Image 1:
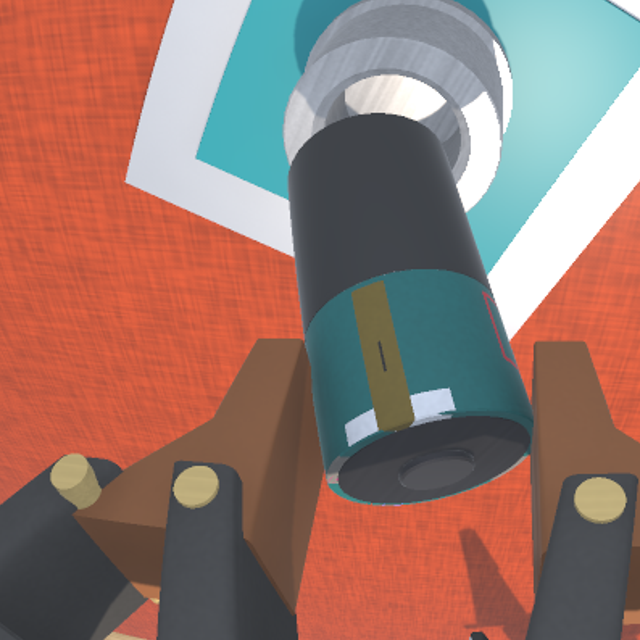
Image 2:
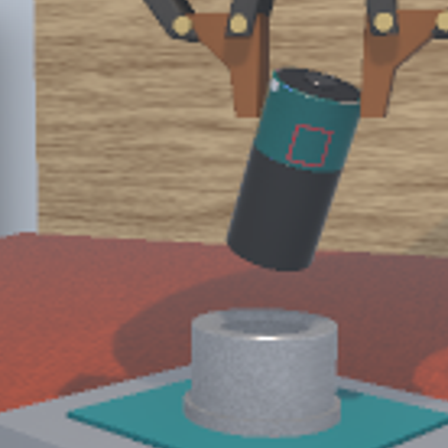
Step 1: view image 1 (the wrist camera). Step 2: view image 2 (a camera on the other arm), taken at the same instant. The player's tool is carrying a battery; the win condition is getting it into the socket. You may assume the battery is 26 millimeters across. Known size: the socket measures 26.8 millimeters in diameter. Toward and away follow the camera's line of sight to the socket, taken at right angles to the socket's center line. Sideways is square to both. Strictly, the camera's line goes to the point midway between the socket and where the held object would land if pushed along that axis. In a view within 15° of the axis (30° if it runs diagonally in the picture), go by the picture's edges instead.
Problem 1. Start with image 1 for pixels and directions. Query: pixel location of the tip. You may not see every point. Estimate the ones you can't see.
(367, 176)
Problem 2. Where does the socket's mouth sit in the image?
(390, 144)
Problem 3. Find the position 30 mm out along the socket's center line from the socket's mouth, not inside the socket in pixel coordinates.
(361, 233)
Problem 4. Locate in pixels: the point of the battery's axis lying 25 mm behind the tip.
(394, 298)
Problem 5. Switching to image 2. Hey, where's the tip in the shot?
(268, 250)
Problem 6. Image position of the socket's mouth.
(264, 322)
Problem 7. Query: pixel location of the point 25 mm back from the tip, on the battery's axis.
(292, 171)
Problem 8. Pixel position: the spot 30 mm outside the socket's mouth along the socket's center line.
(267, 219)
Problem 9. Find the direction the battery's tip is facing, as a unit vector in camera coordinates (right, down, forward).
[-0.21, 0.83, 0.52]
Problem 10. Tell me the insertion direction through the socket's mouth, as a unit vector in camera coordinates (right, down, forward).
[-0.01, 0.97, 0.23]
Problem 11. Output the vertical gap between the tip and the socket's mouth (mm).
20.5
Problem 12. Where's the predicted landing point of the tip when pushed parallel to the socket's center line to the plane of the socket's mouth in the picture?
(266, 319)
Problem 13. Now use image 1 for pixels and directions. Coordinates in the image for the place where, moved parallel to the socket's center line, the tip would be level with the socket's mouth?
(387, 122)
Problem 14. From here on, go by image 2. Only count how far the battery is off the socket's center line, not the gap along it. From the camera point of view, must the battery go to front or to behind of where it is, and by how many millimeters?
To front, 4.6 mm
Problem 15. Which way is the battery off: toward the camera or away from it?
Away from the camera, 4.6 mm.
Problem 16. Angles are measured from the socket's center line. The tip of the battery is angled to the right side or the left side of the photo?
It is angled to the left side.
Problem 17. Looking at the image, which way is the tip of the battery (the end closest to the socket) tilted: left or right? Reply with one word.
left
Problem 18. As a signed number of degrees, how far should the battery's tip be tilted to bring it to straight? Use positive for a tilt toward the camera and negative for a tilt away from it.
+17°
